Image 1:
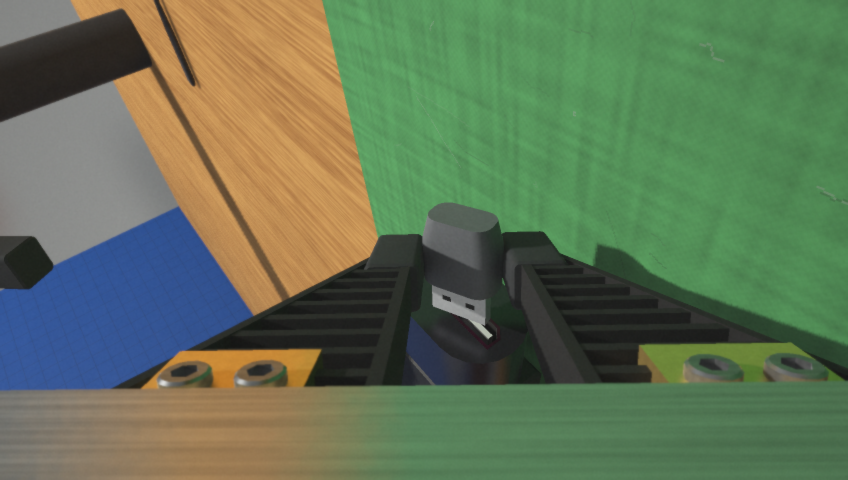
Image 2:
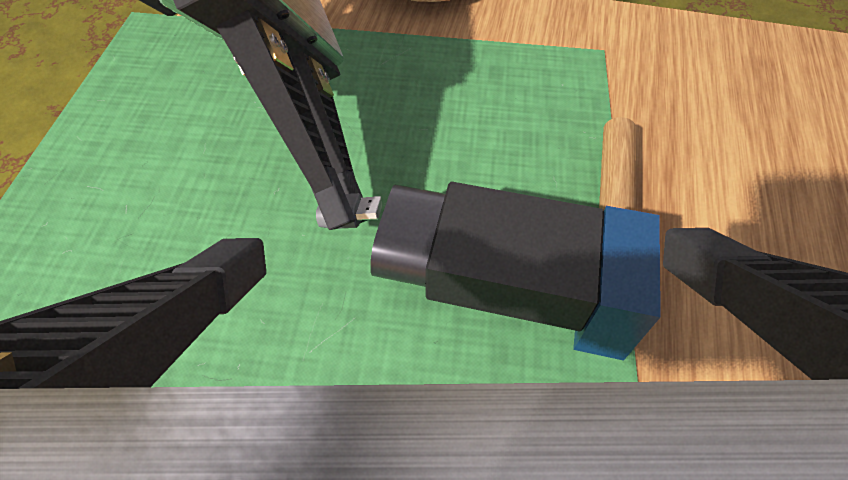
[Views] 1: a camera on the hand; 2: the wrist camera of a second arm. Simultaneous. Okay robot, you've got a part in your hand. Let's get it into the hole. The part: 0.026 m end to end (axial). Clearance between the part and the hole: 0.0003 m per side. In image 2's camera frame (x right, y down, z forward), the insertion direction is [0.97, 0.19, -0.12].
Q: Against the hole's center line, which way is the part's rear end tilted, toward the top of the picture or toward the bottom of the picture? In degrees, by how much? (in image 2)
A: down, 14.2 degrees
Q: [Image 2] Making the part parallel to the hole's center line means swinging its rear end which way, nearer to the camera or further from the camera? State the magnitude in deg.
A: nearer, 1.0 degrees
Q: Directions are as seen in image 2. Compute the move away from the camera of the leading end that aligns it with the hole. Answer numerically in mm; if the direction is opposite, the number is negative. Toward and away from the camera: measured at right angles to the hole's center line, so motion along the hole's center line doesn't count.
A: 3.0
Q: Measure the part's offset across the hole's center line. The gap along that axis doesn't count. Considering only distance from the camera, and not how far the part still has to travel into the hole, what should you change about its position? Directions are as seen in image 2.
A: Move it farther from the camera
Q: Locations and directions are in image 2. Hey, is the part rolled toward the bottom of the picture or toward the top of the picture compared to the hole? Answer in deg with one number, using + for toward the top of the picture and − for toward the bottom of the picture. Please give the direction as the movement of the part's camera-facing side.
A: 21.0
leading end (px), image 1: (462, 310)
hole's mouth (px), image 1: (475, 320)
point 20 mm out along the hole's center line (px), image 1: (476, 268)
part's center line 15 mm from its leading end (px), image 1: (462, 259)
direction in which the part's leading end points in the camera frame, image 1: [0.04, 0.83, 0.55]
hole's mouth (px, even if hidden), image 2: (390, 211)
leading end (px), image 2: (379, 208)
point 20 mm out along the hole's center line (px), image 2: (346, 202)
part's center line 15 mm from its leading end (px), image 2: (345, 210)
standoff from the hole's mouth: 4.4 mm
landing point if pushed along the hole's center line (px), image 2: (389, 210)
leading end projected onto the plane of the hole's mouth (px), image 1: (462, 321)
